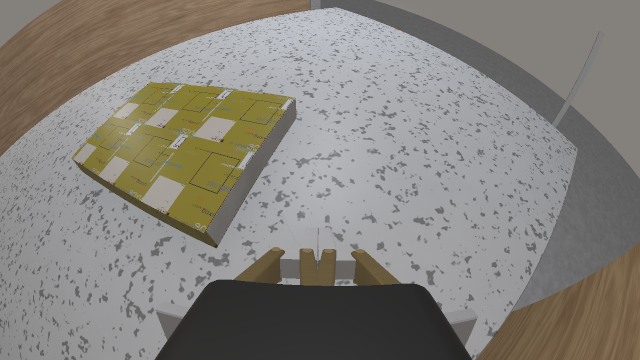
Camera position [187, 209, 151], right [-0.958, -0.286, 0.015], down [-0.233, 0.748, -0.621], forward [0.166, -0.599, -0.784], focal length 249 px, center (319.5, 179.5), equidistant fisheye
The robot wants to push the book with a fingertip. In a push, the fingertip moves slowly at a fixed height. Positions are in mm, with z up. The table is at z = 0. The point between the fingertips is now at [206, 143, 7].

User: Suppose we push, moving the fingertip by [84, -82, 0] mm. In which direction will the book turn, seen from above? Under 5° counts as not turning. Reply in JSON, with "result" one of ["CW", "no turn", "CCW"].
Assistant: {"result": "CCW"}

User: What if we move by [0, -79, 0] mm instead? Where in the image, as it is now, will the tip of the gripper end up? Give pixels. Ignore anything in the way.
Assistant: [346, 150]
